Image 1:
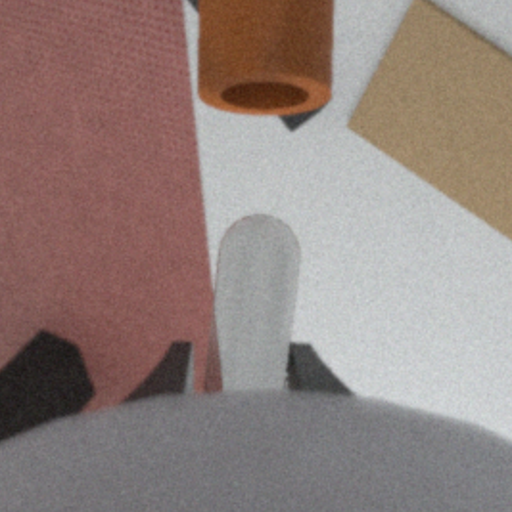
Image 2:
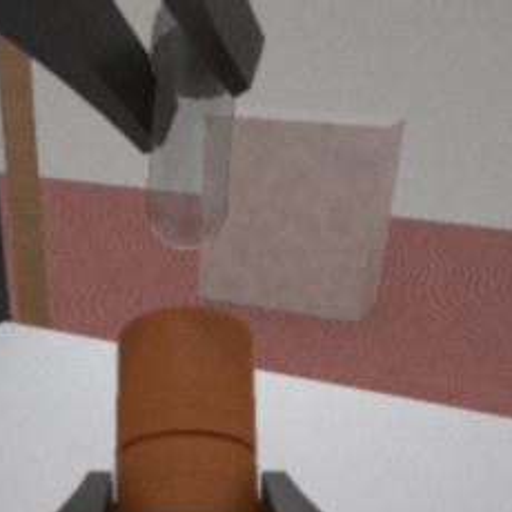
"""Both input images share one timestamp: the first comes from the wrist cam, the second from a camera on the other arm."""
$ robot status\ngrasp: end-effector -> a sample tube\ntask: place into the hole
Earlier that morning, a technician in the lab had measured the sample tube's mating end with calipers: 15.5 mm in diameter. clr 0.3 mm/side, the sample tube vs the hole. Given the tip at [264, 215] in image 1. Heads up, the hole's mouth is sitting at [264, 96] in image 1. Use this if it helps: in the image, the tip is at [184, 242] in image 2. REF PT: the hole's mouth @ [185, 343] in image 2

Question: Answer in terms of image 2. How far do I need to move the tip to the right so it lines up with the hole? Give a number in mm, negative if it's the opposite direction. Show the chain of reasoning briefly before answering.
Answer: Tip at [184, 242], hole at [185, 343]
Gap along the axis ≈ 21.1 mm
Pushed straight in, it lands at [184, 344]
Its miss has a component of 0.9 px to the left
Scale that way ≈ 5.6 px/mm
Offset = 0.9 / 5.6 = 0.2 mm
Answer: 0.2
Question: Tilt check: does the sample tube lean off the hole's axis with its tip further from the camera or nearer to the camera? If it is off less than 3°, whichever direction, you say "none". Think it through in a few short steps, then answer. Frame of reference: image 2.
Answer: Tip at [184, 242]
30 mm back along its center line: [195, 104]
If it were straight, that would be at [183, 111]
The difference has a component of 7.5 px nearer to the camera
At about 4.04 px/mm, that's 7.5 / 4.04 = 1.9 mm
Its rear end leans asin(1.9 / 30) = 4° that way, so its tip points further from the camera
Answer: further
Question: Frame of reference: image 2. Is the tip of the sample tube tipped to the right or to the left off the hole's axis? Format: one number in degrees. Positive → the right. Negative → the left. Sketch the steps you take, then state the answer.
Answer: Tip at [184, 242]
30 mm back along its center line: [195, 104]
If it were straight, that would be at [183, 111]
The difference has a component of 11.9 px to the right
At about 5.12 px/mm, that's 11.9 / 5.12 = 2.3 mm
Its rear end leans asin(2.3 / 30) = 4° that way, so its tip points to the left
Answer: -4
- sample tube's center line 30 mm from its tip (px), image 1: [246, 374]
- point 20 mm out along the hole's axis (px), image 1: [262, 209]
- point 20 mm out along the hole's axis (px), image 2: [184, 246]
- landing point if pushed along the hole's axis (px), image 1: [266, 96]
